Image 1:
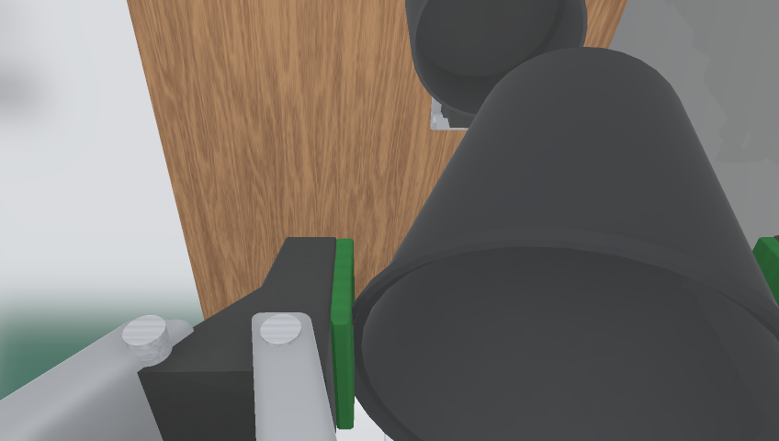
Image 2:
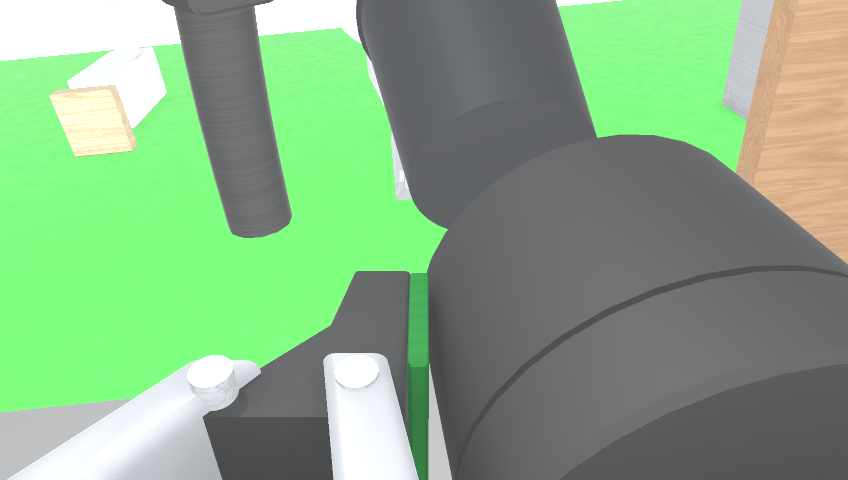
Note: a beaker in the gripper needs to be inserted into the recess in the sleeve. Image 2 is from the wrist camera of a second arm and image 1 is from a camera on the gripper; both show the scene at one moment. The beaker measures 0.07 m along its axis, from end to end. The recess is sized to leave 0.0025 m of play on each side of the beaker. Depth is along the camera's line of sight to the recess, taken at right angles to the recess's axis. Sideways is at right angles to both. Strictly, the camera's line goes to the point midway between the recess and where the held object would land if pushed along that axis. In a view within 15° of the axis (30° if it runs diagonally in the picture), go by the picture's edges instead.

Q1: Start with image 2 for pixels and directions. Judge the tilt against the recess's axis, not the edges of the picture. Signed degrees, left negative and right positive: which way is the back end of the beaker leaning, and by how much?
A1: +9°
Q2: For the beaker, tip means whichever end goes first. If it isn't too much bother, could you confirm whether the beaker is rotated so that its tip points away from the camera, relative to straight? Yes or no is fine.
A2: Yes
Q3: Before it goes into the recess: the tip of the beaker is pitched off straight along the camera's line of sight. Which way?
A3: Away from the lens
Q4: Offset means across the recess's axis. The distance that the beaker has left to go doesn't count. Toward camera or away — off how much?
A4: 7.2 mm away from the camera.
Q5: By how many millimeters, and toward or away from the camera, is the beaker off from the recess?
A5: 7.2 mm away from the camera.
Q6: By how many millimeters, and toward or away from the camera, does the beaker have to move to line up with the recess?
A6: 7.2 mm toward the camera.
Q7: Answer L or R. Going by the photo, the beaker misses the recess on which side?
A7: L
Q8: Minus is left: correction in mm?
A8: 3.3 mm
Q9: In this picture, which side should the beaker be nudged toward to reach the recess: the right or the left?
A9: It should be nudged toward the right.
